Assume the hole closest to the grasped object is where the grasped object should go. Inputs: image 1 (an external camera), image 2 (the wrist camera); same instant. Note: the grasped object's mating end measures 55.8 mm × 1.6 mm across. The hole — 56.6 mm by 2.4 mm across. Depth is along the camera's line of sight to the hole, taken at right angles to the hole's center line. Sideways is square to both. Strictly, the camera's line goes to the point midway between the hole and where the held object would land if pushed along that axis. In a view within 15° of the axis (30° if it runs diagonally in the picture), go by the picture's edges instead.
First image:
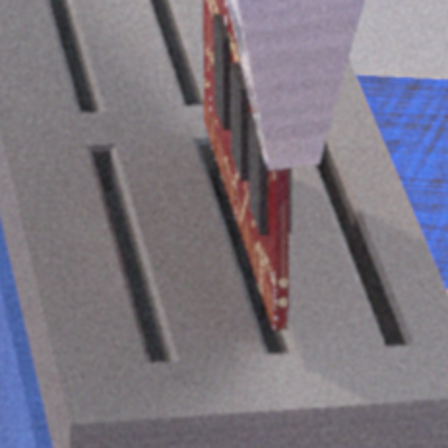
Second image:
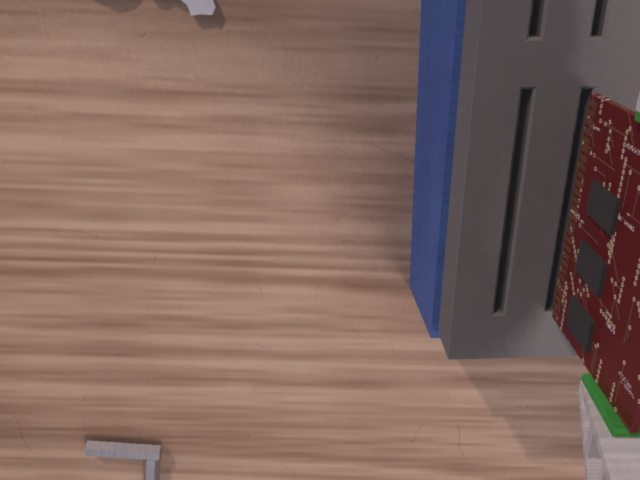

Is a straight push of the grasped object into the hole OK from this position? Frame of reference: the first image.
Yes. It's lined up and straight, so slide it straight in.
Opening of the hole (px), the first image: [242, 240]
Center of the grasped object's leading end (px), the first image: [244, 222]
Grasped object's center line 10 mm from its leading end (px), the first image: [243, 145]
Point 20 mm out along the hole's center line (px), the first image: [243, 85]
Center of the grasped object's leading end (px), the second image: [572, 213]
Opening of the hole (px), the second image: [568, 209]
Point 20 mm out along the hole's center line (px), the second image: [605, 245]
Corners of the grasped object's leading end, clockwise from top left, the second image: [589, 96], [597, 96], [558, 313], [552, 313]
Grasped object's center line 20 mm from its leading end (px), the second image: [610, 251]
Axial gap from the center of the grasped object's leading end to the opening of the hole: 2.4 mm
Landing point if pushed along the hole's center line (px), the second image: [568, 209]
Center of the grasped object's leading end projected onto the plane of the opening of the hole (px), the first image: [243, 240]
